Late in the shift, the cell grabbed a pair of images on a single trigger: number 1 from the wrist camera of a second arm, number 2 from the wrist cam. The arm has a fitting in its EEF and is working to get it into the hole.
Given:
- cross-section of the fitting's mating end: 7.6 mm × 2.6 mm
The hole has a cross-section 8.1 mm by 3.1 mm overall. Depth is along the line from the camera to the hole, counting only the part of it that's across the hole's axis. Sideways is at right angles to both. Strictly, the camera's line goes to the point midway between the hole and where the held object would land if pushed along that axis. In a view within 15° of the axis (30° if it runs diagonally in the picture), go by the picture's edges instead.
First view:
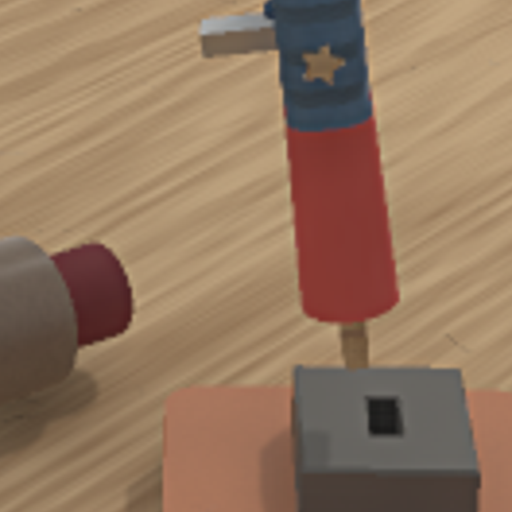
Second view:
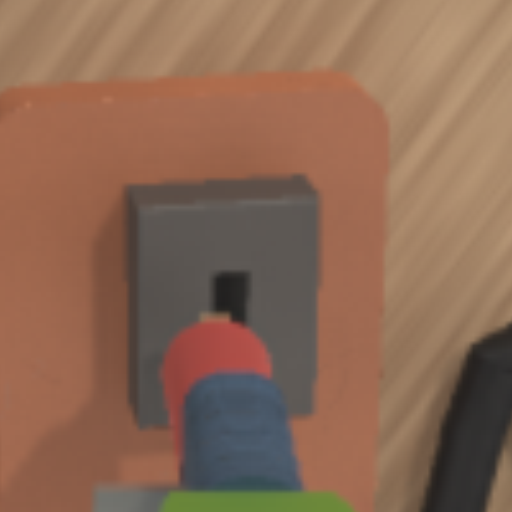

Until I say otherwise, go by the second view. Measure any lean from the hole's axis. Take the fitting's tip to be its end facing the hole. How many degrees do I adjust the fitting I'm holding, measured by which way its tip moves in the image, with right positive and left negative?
-7°
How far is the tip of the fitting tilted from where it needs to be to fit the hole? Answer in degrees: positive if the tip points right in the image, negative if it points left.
+7°
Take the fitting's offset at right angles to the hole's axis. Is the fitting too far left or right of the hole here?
left
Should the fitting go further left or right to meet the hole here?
right
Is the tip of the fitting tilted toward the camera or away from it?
away
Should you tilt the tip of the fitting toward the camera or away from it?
toward
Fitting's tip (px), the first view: [356, 356]
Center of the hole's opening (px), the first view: [384, 416]
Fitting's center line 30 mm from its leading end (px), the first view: [323, 63]
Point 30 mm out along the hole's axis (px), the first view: [399, 130]
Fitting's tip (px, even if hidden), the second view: [212, 347]
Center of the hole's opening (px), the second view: [229, 315]
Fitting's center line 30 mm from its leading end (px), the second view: [234, 490]
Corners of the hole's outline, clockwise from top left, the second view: [213, 275], [247, 273], [245, 355], [213, 357]
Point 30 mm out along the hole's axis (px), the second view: [308, 453]
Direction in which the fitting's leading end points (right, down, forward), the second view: [0.01, -0.37, 0.93]
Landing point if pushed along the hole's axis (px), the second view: [198, 320]
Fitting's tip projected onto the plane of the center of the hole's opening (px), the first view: [353, 416]
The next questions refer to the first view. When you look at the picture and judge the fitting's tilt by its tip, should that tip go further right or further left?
The tip should go further left.
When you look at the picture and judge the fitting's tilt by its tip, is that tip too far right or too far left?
The tip is too far right.
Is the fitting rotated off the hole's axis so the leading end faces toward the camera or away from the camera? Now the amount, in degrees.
Toward, 1°
